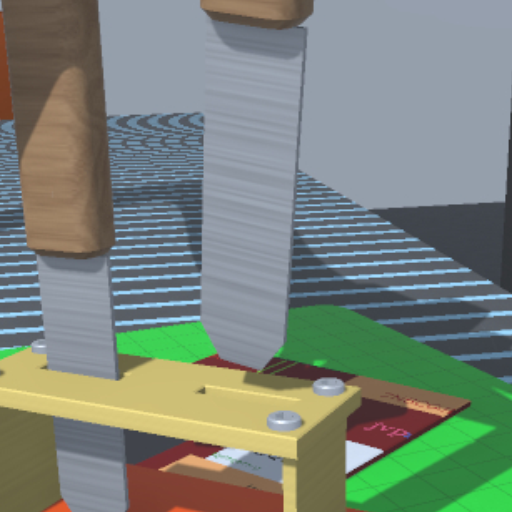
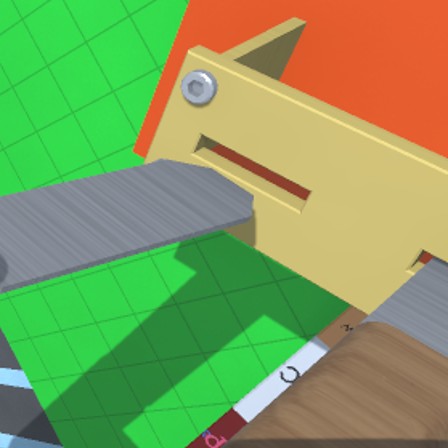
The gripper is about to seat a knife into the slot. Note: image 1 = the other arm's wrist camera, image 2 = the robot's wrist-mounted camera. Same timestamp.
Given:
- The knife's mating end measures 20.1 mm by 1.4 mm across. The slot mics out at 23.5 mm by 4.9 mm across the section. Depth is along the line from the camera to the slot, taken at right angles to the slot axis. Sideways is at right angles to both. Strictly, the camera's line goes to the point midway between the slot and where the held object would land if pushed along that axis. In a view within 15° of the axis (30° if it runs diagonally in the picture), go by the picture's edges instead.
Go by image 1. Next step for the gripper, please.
Swing the knife's rear end 4° left and 11° to the far side, pivoting on its tip. Then guide it straight in.
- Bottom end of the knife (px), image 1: [241, 363]
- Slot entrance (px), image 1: [245, 395]
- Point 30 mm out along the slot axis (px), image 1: [241, 261]
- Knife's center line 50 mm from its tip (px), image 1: [251, 136]
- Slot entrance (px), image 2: [248, 172]
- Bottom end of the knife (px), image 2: [231, 183]
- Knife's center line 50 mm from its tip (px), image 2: [53, 228]
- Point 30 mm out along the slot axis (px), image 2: [163, 226]
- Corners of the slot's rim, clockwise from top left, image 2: [200, 135], [309, 192], [299, 211], [192, 153]
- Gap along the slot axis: 8 mm
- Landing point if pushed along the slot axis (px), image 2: [251, 170]
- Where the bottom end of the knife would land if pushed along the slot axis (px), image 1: [242, 396]

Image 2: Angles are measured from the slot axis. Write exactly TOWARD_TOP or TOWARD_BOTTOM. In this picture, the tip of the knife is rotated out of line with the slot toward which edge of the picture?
TOWARD_BOTTOM

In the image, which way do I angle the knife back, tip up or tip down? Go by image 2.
Tip up

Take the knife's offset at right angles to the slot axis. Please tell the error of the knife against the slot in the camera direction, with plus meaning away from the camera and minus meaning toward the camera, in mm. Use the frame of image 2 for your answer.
-1 mm

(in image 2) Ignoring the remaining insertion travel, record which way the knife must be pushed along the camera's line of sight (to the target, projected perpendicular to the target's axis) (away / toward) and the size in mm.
Away, 1 mm
